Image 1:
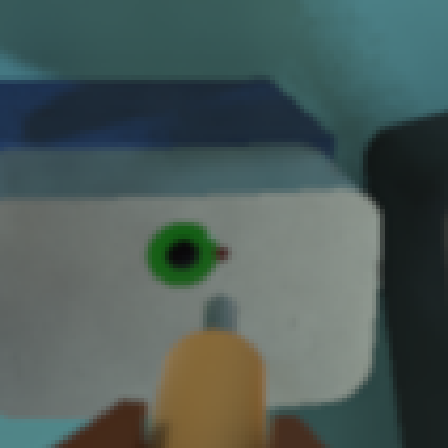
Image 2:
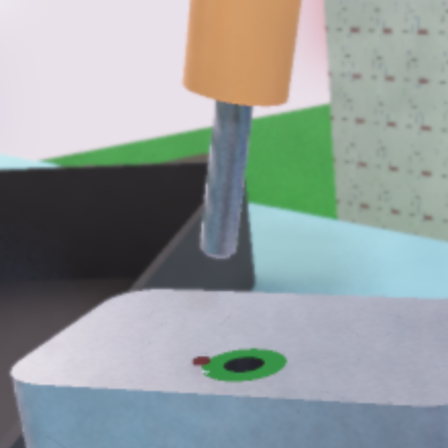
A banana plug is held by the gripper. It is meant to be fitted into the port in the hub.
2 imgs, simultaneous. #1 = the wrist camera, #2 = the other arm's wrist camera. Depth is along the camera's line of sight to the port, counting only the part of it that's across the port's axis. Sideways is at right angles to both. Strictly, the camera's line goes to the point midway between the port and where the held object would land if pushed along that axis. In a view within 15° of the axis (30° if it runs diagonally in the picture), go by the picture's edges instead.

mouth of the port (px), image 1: (182, 254)
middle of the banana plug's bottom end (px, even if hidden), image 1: (221, 308)
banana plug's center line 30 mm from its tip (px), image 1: (208, 428)
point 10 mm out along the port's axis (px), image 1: (195, 283)
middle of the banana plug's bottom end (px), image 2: (217, 253)
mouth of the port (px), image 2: (244, 364)
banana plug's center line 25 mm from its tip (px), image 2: (243, 21)
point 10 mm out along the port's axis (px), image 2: (235, 280)
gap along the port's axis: 12.1 mm
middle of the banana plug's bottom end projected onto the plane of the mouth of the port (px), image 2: (228, 355)
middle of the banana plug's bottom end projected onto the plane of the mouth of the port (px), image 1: (204, 271)

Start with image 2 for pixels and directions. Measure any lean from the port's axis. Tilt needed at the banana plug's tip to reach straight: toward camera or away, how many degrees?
Toward, 6°

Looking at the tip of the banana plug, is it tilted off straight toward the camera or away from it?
Away

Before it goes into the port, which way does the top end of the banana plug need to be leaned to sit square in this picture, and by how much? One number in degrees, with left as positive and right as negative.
12°

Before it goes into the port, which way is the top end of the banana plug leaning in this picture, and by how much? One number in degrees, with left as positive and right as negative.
-12°

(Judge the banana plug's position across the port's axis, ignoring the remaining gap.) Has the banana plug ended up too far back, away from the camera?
Yes

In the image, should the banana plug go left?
No

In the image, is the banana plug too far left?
Yes

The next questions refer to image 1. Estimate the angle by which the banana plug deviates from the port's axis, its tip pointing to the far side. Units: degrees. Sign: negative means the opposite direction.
6
